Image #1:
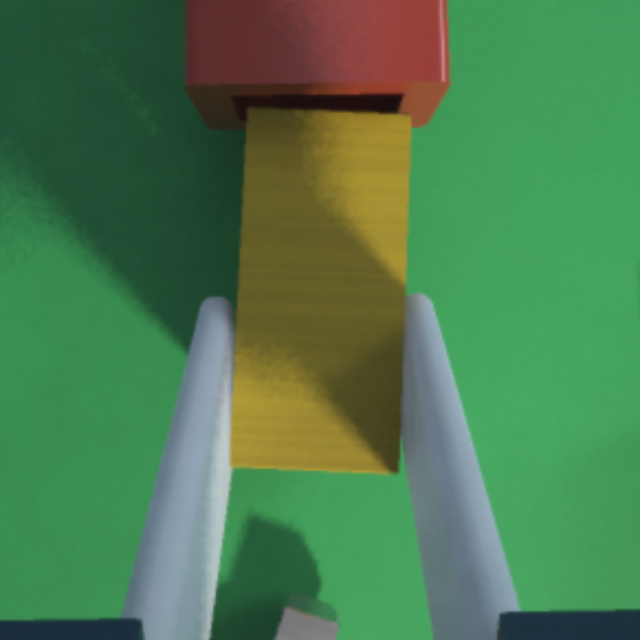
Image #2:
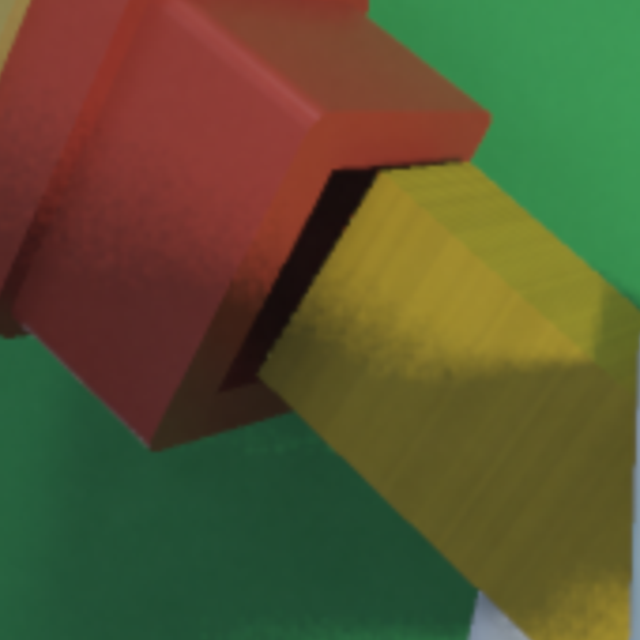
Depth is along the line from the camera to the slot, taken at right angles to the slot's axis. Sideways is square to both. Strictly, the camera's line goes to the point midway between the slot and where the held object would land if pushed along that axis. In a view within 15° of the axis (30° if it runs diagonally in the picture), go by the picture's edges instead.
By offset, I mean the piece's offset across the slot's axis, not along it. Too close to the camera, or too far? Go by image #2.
Too far.
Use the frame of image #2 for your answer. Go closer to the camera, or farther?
Closer.
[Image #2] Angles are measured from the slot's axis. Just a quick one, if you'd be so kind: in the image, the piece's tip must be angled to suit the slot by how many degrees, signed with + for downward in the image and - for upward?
+2°
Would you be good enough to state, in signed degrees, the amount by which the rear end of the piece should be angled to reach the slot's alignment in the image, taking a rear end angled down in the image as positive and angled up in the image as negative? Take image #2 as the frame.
-2°
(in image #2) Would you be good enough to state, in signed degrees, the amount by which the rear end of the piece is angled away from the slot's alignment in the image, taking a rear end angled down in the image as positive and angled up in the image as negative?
+2°
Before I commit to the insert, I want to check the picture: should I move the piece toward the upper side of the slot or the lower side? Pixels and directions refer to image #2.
Move it toward the lower side in the picture.
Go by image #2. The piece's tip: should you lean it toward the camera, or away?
away
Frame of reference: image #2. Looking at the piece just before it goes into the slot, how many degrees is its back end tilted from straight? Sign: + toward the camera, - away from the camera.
-3°
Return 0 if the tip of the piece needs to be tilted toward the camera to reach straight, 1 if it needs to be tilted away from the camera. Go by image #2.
1
